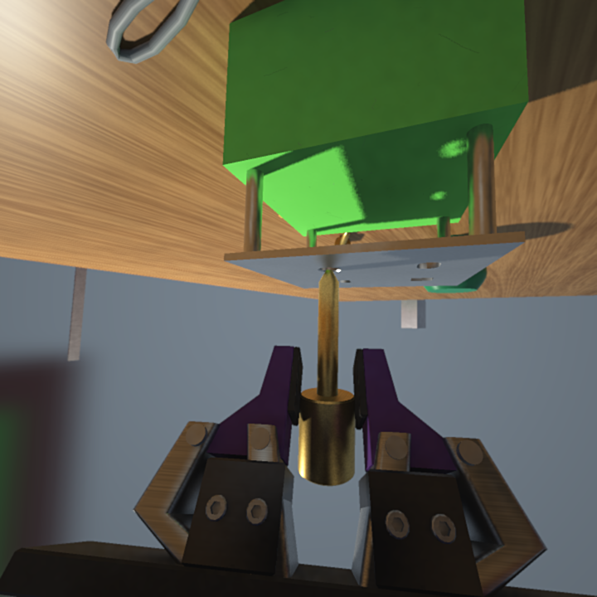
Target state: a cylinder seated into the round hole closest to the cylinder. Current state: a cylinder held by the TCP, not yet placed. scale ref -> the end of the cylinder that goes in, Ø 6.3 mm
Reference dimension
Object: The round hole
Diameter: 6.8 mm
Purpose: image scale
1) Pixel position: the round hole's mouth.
[329, 269]

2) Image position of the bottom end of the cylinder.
[329, 270]

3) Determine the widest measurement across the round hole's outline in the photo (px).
22

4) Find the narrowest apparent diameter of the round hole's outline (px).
4

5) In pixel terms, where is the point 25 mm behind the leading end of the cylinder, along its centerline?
[327, 351]

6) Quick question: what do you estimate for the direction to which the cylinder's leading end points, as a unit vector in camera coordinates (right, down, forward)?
[0.02, -1.00, 0.08]

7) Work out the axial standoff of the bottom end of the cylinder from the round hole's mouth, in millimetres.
0.2

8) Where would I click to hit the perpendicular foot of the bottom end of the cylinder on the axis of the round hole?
[329, 270]

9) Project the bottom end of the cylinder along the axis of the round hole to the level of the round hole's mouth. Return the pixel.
[329, 269]

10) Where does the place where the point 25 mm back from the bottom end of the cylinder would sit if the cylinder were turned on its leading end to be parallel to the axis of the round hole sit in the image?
[327, 351]
